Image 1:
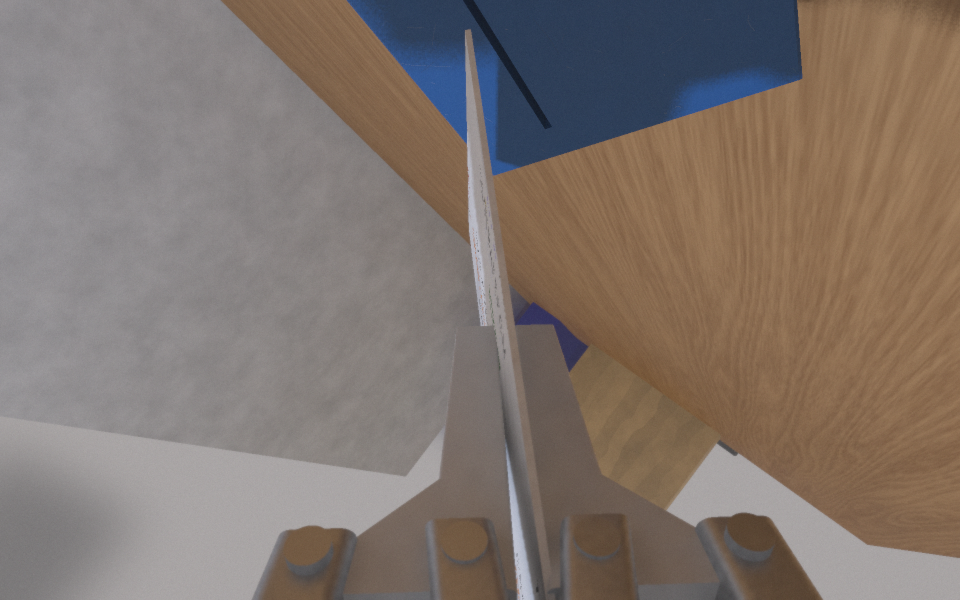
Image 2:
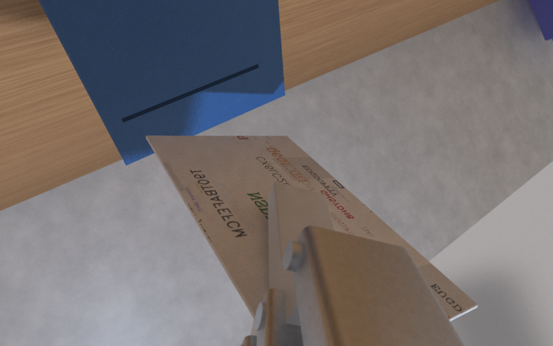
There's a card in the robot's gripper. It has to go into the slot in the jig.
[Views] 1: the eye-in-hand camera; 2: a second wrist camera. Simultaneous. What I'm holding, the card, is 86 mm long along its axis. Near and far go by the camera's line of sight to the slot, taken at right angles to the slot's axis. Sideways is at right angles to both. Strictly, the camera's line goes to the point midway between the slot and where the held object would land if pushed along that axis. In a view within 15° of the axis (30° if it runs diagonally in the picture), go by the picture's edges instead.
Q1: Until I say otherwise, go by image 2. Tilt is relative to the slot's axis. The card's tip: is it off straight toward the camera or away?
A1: Away, by 5°.
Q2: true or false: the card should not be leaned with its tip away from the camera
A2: true
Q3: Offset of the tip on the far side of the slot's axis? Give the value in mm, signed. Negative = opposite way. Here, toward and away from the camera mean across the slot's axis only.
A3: +7
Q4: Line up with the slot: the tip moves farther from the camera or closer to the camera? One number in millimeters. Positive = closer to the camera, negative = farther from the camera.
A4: +7
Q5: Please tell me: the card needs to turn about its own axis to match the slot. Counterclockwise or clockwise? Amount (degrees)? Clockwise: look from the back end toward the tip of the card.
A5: 27° counterclockwise
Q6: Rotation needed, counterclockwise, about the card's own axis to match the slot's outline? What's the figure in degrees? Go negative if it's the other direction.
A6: +27
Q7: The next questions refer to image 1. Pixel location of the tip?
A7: (469, 148)
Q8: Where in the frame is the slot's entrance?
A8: (498, 47)
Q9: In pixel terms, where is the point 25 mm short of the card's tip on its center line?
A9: (484, 263)
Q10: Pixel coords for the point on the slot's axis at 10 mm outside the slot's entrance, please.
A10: (500, 87)
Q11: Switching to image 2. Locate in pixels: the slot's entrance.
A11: (194, 91)
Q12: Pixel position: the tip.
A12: (224, 136)
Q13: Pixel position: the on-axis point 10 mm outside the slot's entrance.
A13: (205, 104)
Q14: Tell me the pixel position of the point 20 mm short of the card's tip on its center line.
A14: (251, 166)
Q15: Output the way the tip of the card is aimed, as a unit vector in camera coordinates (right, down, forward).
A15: [-0.51, -0.53, 0.67]
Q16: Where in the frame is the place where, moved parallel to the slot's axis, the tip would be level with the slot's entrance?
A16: (199, 106)
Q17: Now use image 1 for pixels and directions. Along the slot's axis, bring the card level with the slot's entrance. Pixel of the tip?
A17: (467, 60)
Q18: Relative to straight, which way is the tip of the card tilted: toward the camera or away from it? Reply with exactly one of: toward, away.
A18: away
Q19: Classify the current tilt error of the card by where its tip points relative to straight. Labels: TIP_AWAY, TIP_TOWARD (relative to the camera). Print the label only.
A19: TIP_AWAY
